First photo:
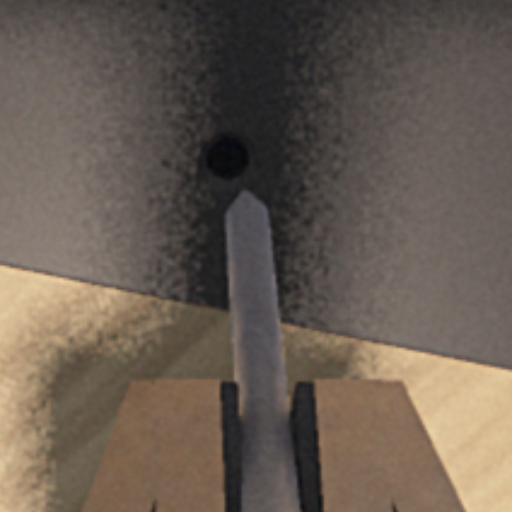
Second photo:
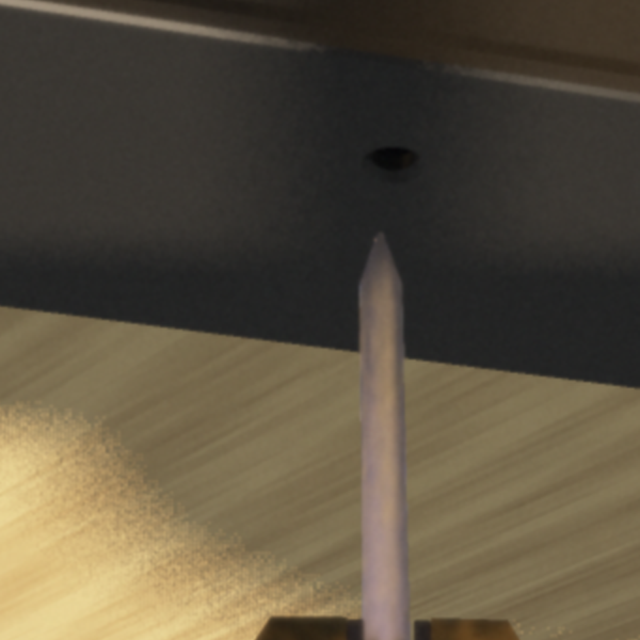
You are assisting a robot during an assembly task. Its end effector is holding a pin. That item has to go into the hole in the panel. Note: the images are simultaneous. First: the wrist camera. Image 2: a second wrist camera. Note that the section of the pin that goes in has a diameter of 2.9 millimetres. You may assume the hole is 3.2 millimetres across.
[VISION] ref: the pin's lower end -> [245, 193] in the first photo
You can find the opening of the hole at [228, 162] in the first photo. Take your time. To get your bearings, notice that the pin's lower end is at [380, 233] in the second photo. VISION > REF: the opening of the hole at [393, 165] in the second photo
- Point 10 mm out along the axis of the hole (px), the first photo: [237, 216]
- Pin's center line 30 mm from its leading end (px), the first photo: [262, 412]
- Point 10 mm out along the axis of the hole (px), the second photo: [390, 284]
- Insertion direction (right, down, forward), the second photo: [0.02, -0.79, 0.61]
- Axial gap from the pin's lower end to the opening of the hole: 5.8 mm
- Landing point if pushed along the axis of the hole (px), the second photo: [381, 165]
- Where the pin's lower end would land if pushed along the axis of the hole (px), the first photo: [239, 162]

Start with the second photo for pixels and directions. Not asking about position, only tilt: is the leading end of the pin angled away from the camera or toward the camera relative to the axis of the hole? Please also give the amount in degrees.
Away, 1°

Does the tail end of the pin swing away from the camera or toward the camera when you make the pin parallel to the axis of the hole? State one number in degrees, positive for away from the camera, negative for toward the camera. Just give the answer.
1

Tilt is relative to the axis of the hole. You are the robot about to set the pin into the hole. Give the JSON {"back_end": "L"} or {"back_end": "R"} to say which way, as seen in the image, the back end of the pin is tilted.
{"back_end": "R"}

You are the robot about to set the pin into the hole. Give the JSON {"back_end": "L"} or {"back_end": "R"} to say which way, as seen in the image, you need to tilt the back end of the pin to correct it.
{"back_end": "L"}

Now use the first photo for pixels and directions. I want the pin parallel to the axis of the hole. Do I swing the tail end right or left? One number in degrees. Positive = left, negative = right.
-2

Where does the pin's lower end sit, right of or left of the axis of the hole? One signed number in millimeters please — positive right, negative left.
0.8

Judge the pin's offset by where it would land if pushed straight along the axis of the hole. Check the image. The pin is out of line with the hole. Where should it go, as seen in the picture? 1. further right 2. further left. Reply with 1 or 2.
2
